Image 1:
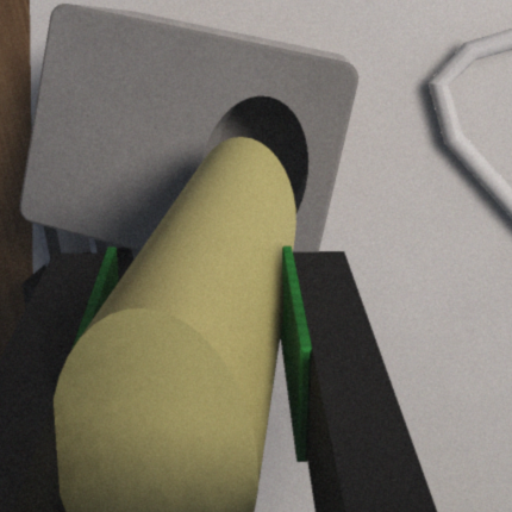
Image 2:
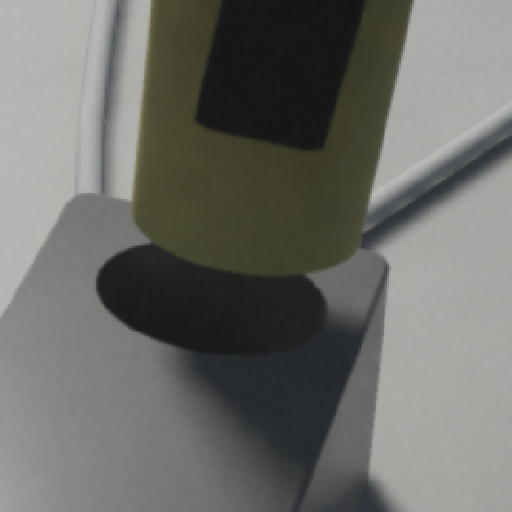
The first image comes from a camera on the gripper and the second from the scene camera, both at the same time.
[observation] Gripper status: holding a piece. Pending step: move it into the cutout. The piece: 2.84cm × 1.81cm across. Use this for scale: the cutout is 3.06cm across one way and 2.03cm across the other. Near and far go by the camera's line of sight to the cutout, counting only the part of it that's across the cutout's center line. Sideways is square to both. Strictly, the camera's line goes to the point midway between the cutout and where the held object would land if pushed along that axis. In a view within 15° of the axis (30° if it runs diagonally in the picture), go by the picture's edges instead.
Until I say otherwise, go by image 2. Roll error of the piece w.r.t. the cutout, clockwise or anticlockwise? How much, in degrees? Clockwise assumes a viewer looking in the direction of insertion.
11° anticlockwise
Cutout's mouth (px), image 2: (210, 295)
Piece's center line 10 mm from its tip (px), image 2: (255, 161)
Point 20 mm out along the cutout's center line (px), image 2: (211, 176)
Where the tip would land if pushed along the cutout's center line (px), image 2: (243, 300)

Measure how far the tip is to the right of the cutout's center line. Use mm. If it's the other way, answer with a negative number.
4
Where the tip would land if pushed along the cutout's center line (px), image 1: (251, 197)
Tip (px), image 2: (245, 222)

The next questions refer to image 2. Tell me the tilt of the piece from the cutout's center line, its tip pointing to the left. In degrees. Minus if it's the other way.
5

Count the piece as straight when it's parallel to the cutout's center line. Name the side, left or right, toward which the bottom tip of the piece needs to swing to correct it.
right
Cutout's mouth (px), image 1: (252, 175)

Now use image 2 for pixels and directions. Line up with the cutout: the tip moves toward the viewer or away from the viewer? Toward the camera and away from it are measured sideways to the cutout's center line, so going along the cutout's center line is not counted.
Away

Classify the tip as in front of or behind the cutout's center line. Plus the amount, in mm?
1 mm in front
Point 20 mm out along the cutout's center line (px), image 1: (238, 204)
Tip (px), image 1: (241, 218)
